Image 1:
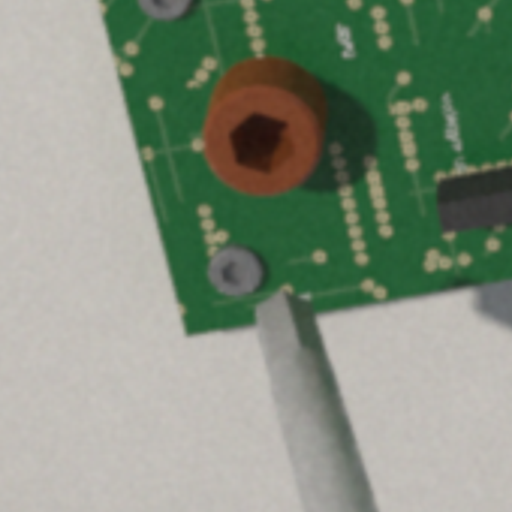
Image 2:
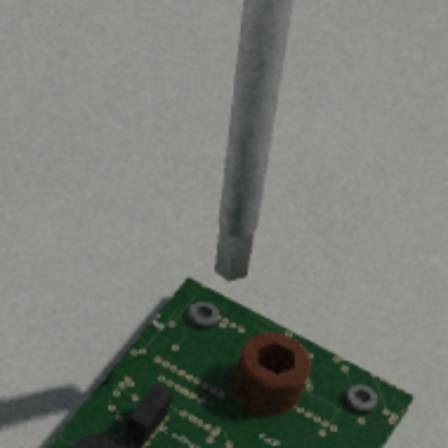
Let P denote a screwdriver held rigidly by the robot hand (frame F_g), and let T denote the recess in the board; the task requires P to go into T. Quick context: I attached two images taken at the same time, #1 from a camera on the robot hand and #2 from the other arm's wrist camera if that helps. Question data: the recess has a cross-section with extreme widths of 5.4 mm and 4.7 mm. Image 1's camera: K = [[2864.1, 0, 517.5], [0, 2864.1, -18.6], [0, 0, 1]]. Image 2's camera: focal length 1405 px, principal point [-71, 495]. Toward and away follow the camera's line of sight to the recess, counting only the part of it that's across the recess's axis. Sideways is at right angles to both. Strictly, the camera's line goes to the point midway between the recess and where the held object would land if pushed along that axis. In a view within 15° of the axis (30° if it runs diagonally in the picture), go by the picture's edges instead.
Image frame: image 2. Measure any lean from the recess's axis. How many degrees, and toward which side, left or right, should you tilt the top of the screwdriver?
4.5 degrees, right
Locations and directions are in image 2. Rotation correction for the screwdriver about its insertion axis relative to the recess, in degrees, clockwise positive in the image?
-11.0
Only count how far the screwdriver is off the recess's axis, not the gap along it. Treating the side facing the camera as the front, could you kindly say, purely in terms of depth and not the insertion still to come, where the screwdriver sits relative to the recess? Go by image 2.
Behind it
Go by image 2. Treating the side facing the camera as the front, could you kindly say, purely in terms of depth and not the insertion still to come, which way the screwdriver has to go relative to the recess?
Toward the front
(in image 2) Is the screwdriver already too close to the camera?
No
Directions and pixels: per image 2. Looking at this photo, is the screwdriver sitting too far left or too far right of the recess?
It's sitting too far left.
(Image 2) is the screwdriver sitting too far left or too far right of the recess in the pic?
too far left
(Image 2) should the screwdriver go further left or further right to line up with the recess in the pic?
further right
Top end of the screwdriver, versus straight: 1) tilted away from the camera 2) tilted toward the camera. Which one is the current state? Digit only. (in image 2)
2
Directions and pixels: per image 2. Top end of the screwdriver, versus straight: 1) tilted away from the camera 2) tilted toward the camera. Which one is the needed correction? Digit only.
1
